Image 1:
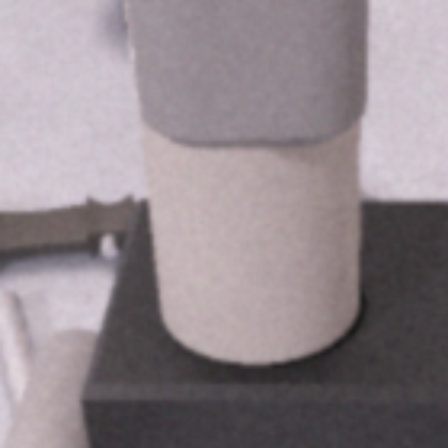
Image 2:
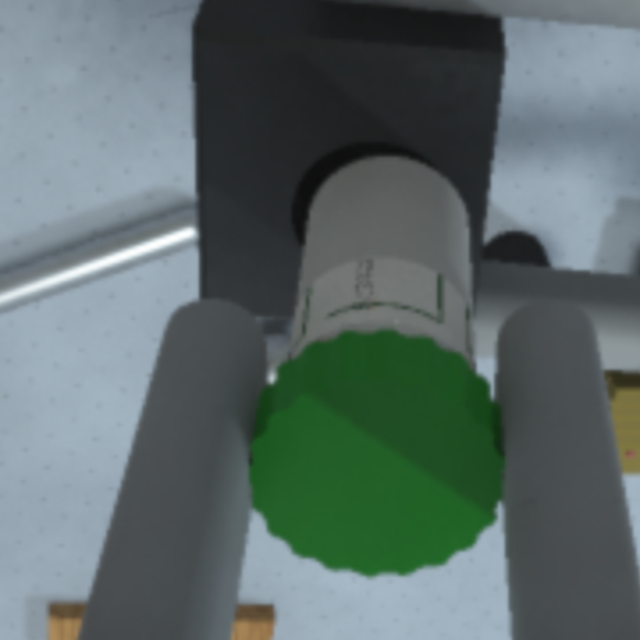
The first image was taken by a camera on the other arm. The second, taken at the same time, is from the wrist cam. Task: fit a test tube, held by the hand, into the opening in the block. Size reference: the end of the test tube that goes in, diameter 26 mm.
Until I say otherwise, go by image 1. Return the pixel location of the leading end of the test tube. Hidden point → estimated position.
(260, 307)

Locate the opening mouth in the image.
(268, 304)

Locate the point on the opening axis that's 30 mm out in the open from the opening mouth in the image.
(258, 99)

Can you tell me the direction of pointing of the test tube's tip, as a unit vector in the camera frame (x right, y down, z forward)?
[0.00, 0.77, 0.64]

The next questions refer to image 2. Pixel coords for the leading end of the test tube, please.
(388, 226)

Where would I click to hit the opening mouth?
(374, 217)

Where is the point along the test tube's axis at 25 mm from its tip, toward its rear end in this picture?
(384, 310)

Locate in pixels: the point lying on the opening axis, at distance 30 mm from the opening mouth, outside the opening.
(367, 318)

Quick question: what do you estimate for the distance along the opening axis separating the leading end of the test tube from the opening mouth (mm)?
1.2

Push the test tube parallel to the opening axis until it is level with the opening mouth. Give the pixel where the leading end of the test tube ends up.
(388, 222)

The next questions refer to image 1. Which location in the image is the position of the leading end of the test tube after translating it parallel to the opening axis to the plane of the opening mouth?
(261, 314)

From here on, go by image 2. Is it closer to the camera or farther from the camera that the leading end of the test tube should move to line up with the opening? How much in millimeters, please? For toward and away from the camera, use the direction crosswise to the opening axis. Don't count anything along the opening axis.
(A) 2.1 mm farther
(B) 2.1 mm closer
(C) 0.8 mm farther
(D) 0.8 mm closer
D

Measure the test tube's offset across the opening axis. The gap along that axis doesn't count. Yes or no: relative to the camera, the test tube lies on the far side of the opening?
Yes

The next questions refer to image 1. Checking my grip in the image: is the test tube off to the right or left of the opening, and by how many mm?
Left, 1.0 mm

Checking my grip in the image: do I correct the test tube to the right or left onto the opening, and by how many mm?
Right, 1.0 mm

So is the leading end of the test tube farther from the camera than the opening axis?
no

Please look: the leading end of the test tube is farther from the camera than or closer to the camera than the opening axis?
closer
